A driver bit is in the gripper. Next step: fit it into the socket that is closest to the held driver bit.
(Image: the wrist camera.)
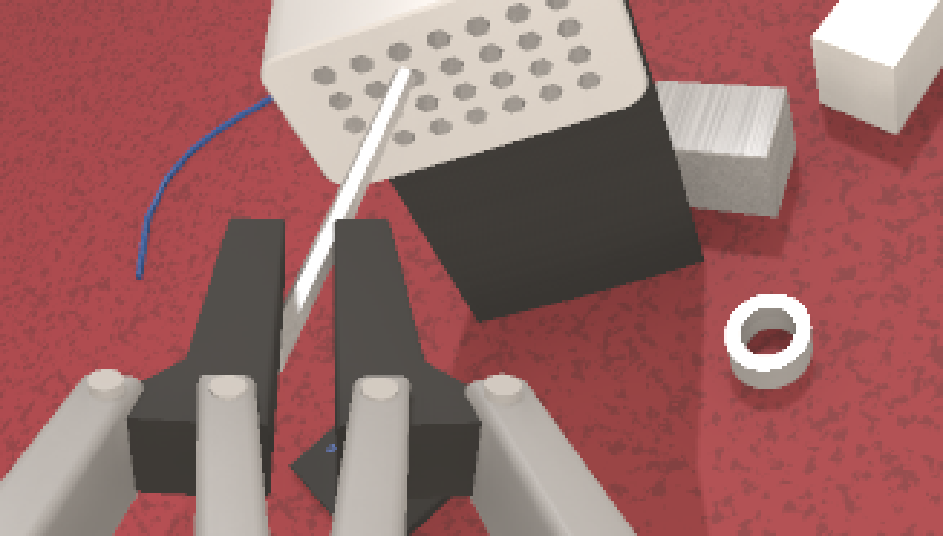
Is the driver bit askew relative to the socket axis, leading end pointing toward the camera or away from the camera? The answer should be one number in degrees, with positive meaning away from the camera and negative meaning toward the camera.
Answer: -6
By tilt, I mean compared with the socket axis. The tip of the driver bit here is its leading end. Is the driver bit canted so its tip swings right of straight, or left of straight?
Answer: Right
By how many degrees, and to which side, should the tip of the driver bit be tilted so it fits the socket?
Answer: 19° to the left
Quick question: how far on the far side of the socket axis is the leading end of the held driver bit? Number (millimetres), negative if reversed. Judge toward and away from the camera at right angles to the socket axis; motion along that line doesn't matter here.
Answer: +1.1
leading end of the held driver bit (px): (405, 74)
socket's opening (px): (399, 52)
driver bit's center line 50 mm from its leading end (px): (312, 275)
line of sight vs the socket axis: 40°
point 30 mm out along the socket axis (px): (400, 156)
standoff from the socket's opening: 5.8 mm
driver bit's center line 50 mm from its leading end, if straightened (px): (407, 272)
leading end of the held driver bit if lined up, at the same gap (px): (399, 70)
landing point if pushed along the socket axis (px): (405, 56)
